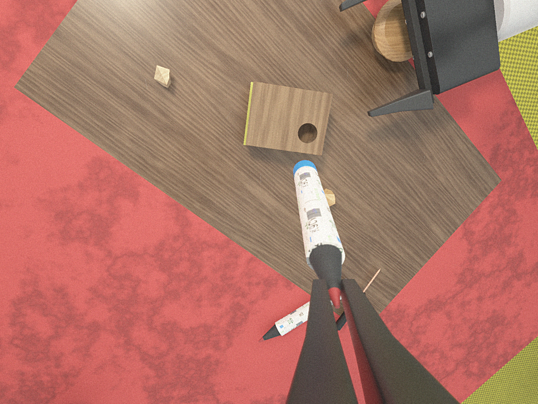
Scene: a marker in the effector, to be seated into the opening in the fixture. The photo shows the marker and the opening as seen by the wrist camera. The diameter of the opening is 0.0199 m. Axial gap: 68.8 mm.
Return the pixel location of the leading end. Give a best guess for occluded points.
(304, 170)
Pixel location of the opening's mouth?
(307, 133)
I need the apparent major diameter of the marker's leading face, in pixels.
21
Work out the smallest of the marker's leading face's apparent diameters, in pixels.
19
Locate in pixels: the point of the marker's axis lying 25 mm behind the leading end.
(307, 183)
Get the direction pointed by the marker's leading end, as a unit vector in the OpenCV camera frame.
[0.02, -0.46, 0.89]
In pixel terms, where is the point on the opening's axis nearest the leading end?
(323, 137)
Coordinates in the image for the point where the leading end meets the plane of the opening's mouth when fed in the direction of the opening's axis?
(292, 159)
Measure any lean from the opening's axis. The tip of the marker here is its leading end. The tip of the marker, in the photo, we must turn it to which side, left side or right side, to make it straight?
left
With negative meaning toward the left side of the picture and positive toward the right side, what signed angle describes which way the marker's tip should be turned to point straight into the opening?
-4°
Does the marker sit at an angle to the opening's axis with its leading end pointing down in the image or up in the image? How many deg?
12 deg up
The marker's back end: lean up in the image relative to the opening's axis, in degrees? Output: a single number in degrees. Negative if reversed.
-12
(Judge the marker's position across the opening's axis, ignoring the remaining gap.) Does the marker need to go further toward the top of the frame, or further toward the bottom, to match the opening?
Further toward the top
